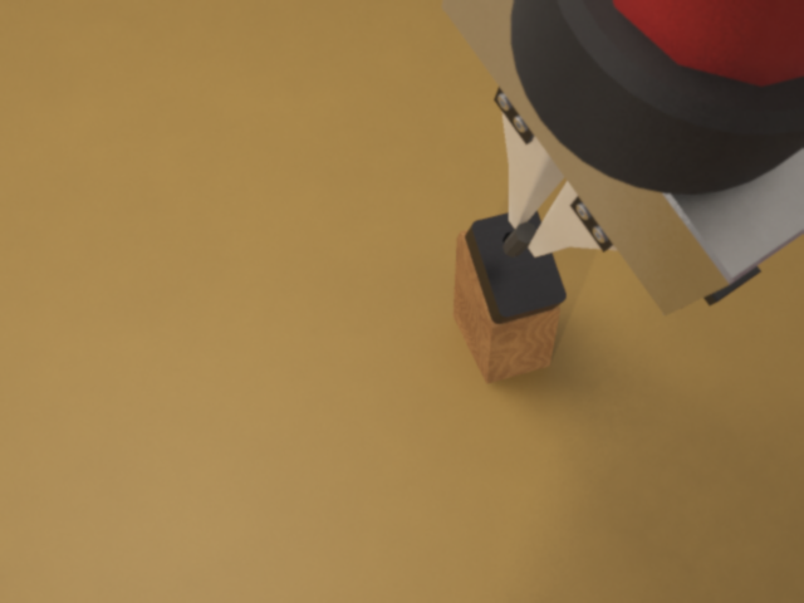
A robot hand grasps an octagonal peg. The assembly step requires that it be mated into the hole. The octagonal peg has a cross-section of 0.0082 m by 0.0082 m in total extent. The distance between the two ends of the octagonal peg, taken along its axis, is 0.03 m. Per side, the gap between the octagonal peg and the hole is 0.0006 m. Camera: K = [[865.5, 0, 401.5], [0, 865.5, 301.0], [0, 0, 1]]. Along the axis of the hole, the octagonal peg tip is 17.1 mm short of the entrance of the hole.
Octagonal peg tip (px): [512, 247]
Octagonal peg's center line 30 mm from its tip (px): [526, 232]
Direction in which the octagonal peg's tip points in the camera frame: [-0.05, 0.14, 0.99]
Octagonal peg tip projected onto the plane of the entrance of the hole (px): [502, 259]
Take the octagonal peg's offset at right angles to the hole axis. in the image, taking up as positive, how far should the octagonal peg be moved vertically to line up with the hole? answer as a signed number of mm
+9 mm
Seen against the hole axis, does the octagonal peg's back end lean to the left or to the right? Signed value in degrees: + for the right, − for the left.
-5
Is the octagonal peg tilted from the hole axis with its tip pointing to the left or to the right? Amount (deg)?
Right, 5°
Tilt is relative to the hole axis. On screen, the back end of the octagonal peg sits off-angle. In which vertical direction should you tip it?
Up
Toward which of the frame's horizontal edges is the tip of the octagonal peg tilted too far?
Toward the top edge
